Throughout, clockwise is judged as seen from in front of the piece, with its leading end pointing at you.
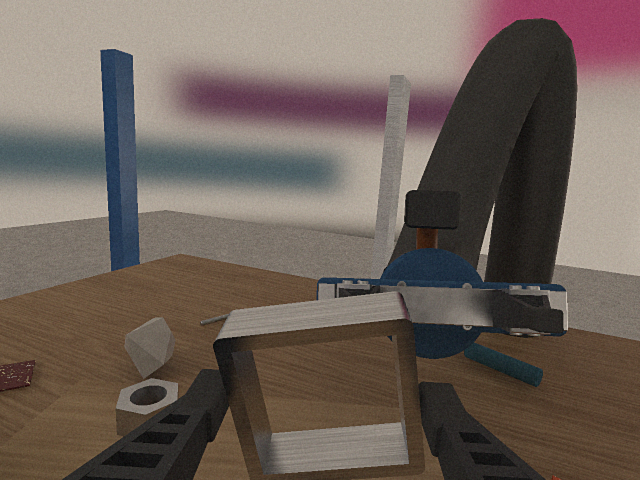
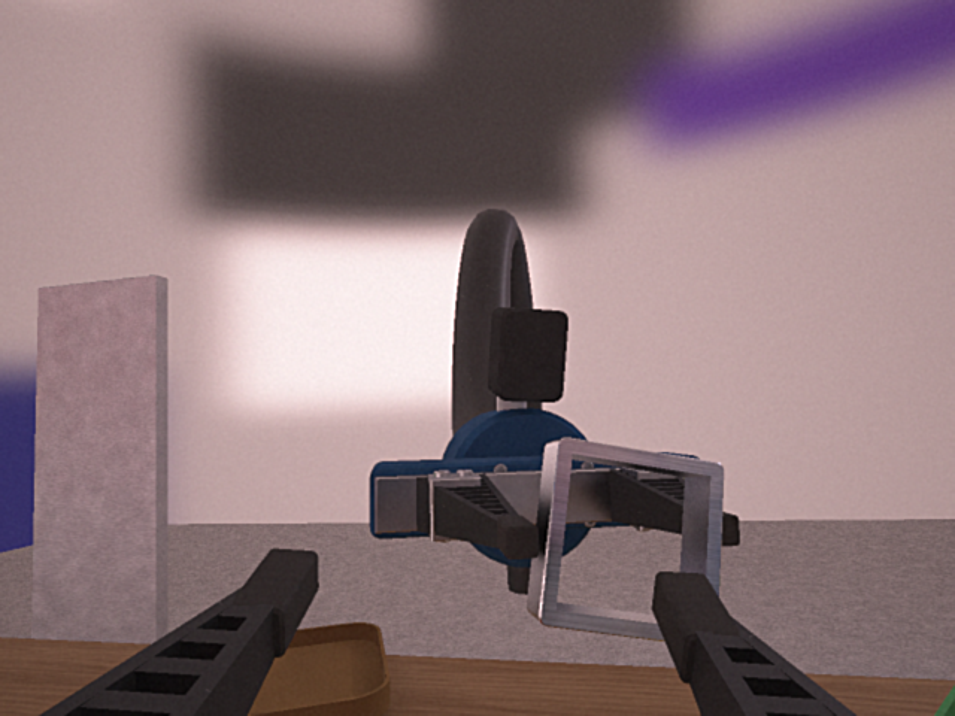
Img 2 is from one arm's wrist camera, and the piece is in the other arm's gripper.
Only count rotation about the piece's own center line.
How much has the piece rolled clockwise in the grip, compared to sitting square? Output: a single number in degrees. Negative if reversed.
10.7
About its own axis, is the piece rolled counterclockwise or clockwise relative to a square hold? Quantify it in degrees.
clockwise, 10.7°
